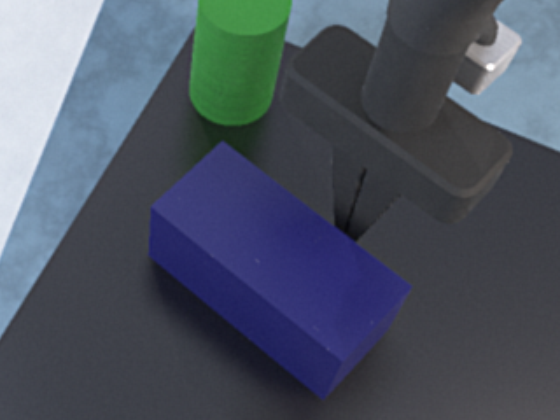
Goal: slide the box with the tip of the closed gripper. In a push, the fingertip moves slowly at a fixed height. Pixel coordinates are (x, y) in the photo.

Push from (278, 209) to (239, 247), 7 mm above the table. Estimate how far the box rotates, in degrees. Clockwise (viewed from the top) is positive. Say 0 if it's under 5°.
-18
